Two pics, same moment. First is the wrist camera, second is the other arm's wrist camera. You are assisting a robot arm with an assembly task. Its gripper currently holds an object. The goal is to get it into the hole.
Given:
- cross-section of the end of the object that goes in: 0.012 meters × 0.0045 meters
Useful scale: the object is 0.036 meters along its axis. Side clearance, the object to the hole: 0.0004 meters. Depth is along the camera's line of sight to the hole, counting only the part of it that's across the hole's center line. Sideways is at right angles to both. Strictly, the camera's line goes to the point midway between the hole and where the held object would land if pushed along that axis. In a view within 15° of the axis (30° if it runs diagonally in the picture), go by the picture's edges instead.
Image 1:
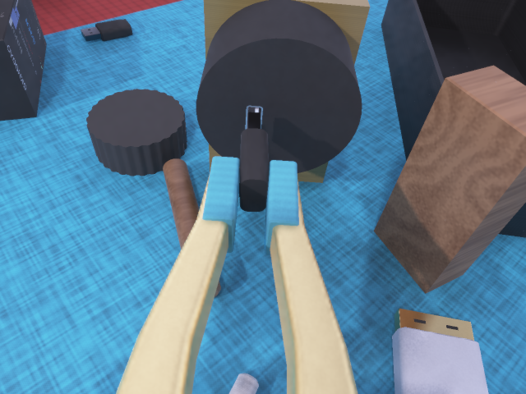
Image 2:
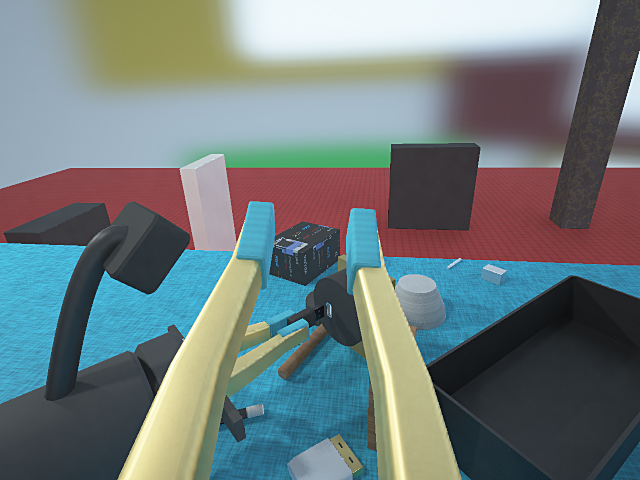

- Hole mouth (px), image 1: (253, 120)
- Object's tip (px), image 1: (253, 125)
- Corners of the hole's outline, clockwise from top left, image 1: (247, 106), (261, 107), (259, 133), (246, 132)
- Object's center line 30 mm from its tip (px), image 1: (253, 182)
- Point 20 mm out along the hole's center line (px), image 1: (251, 154)
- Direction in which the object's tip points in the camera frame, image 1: [-0.01, -0.75, 0.66]
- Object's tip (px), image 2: (322, 309)
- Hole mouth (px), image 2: (329, 310)
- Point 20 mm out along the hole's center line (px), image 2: (311, 318)
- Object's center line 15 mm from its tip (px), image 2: (309, 317)
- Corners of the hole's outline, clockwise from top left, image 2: (327, 302), (330, 305), (331, 317), (327, 314)
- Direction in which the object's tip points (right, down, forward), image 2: [0.75, -0.30, 0.59]
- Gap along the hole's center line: 0.0077 m
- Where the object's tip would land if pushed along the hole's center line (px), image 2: (329, 306)
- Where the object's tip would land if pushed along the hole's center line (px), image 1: (254, 112)
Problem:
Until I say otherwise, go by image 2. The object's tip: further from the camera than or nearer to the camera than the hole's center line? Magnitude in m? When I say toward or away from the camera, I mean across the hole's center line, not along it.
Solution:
Nearer, 0.0026 m
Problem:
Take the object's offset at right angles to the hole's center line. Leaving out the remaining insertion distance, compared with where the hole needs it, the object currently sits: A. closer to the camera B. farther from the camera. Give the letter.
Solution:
A
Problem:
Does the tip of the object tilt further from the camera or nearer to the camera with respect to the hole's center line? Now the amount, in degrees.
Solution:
Further, 2°
